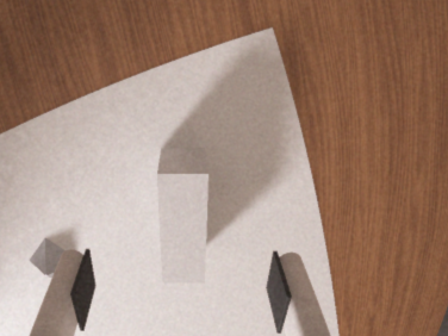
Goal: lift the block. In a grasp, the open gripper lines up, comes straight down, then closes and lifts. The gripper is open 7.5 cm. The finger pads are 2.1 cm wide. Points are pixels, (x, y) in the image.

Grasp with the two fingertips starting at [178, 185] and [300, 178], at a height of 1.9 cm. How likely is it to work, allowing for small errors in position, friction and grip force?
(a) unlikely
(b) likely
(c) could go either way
a
